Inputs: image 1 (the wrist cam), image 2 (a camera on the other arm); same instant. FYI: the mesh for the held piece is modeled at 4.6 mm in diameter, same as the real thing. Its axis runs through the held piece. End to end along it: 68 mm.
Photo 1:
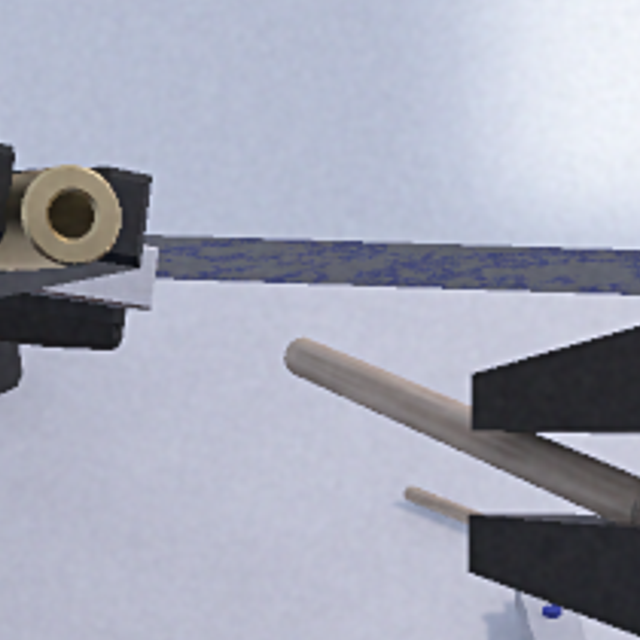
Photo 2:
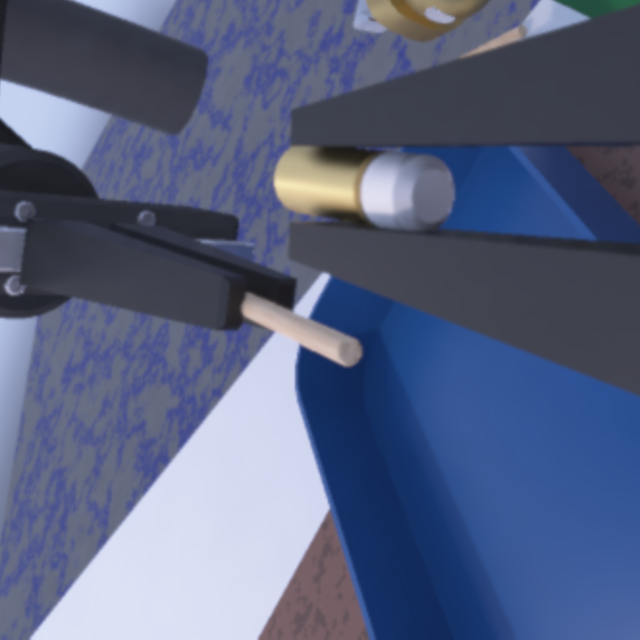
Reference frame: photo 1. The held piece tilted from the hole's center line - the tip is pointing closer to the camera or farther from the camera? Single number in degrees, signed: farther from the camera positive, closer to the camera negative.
1

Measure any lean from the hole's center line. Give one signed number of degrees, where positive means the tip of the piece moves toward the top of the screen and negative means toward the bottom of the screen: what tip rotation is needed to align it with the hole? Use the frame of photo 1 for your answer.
-10

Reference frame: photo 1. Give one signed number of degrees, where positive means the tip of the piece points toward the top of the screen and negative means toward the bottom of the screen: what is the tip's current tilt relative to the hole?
10

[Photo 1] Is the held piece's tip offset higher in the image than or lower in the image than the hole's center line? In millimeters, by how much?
16.5 mm lower

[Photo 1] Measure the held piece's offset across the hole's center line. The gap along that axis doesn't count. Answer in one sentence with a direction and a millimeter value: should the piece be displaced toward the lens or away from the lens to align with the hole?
It should be displaced 26.3 mm toward the lens.

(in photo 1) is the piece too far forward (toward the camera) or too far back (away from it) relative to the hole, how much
too far back, 26.3 mm
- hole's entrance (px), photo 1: x=73, y=215
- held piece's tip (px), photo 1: x=300, y=356
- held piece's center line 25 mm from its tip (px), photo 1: x=406, y=402
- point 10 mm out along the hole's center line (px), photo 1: x=108, y=211
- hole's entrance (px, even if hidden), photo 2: x=302, y=177
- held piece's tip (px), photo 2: x=350, y=352
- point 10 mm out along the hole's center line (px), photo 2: x=269, y=173
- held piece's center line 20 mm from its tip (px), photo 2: x=302, y=330
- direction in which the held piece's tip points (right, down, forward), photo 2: [0.46, 0.04, -0.89]
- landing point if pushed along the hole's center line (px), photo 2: x=351, y=353
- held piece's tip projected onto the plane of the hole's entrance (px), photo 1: x=298, y=356

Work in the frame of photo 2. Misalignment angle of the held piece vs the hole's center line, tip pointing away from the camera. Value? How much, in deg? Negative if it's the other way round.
-10

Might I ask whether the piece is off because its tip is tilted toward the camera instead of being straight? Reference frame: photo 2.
Yes
